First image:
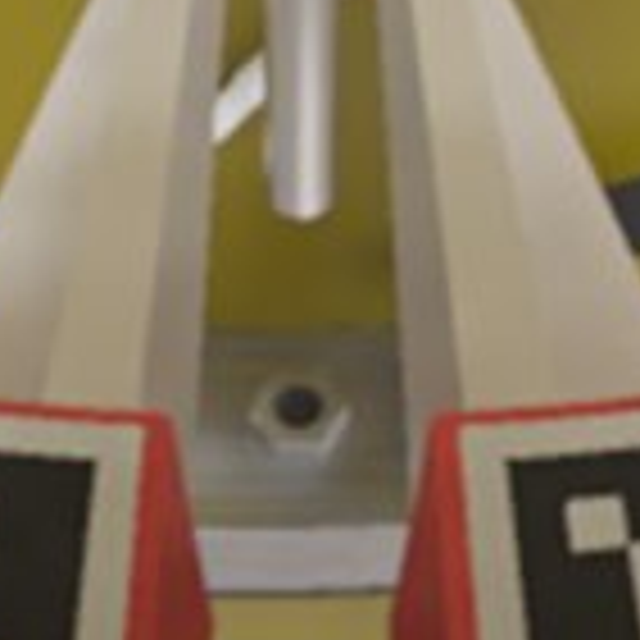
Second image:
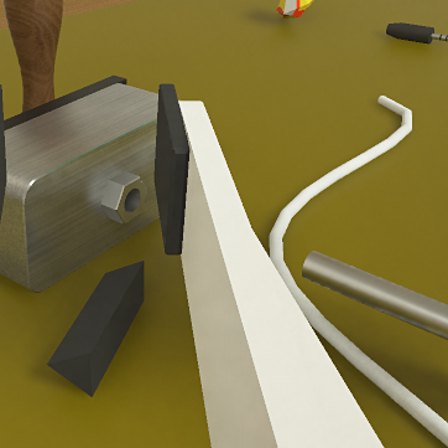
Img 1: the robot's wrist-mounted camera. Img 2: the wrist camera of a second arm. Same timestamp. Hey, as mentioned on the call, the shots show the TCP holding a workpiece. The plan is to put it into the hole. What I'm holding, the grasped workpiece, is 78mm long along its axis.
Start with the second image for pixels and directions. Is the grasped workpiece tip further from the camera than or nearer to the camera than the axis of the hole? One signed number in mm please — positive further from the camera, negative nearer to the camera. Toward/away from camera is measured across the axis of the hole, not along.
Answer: -1.2
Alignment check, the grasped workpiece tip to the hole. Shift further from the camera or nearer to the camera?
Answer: Further
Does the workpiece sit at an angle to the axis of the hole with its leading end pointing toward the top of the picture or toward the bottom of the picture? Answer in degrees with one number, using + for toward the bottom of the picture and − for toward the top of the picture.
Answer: -1
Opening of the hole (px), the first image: (298, 407)
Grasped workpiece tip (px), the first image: (301, 190)
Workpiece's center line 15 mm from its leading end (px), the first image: (301, 109)
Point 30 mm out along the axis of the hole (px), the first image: (298, 322)
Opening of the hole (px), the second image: (132, 200)
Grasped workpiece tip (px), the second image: (309, 264)
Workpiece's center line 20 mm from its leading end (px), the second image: (375, 292)
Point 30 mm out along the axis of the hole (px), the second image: (204, 229)
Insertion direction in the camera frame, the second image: [-0.74, -0.26, 0.62]
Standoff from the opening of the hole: 66.6 mm
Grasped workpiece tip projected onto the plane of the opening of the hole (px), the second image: (132, 195)
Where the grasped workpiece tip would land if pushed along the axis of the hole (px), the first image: (298, 417)
